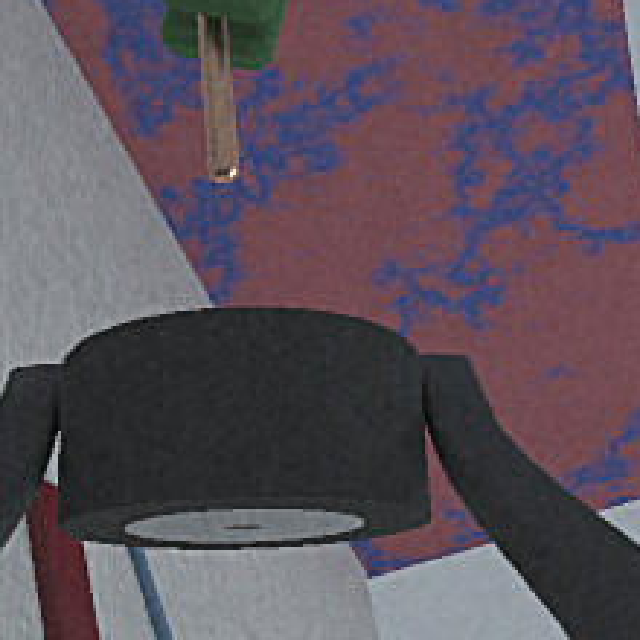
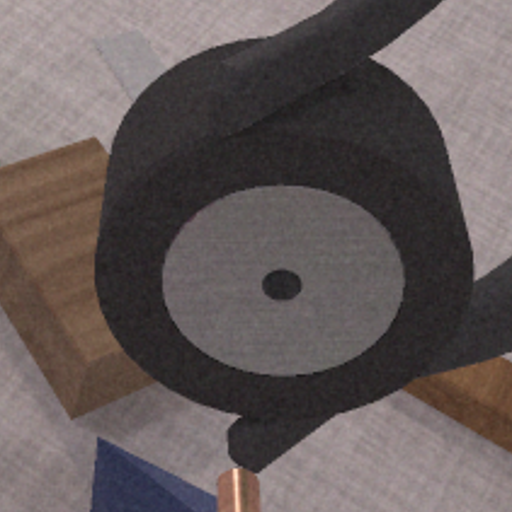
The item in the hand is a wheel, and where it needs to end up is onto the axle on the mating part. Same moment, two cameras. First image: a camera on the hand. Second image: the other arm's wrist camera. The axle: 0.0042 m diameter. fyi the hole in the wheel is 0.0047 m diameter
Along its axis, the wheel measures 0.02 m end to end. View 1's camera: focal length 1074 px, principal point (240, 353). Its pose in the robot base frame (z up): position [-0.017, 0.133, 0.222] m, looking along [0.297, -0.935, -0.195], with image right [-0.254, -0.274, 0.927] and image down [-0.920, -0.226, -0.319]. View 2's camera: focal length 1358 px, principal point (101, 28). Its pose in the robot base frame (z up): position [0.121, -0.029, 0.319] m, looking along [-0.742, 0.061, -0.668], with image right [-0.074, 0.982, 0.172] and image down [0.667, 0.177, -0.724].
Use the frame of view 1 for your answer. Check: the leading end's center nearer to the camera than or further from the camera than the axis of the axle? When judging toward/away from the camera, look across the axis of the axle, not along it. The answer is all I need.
Nearer
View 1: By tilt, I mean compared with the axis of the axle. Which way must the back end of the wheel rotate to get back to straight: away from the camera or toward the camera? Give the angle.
Away from the camera, 2°
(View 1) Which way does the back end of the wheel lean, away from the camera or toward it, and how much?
Toward the camera, 2 degrees.
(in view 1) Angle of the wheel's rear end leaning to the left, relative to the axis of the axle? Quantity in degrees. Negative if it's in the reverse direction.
3
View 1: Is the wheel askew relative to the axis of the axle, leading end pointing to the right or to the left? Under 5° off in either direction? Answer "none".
none
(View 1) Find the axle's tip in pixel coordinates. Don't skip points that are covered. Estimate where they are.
(224, 179)
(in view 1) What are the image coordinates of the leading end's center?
(240, 363)
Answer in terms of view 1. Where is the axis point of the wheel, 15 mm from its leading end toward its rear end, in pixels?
(243, 482)
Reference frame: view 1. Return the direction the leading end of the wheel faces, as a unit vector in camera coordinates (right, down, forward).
[-0.03, -0.96, 0.29]
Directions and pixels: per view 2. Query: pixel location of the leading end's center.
(281, 285)
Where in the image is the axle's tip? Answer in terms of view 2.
(237, 477)
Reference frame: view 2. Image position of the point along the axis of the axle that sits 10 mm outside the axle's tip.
(233, 401)
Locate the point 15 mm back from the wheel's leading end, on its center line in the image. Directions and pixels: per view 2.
(277, 209)
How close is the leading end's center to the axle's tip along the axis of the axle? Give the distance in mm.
28 mm
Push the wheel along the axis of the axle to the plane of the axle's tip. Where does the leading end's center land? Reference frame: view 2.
(301, 476)
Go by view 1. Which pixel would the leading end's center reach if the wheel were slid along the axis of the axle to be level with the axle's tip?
(223, 159)
